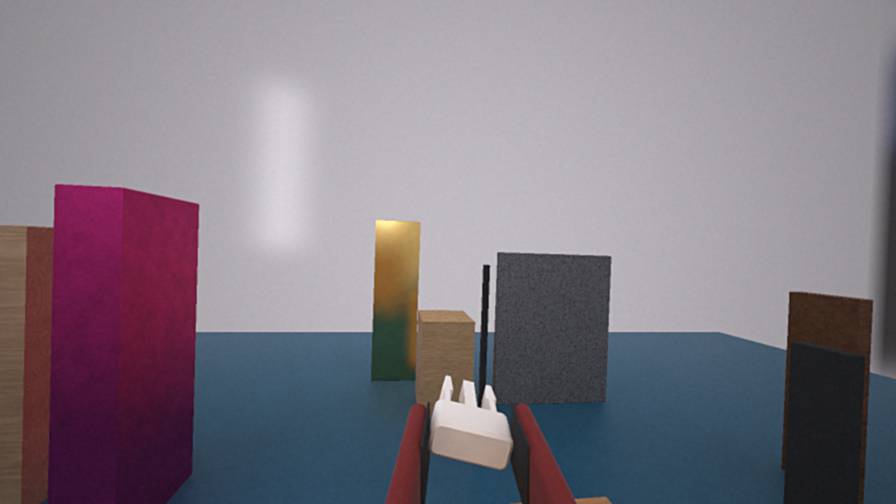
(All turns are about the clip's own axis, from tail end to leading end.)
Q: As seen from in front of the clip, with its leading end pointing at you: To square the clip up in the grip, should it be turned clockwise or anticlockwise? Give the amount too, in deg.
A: clockwise, 13.7°

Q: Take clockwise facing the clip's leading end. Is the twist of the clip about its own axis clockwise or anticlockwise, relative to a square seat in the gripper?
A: anticlockwise

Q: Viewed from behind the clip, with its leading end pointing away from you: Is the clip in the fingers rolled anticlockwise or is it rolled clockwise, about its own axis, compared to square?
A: clockwise
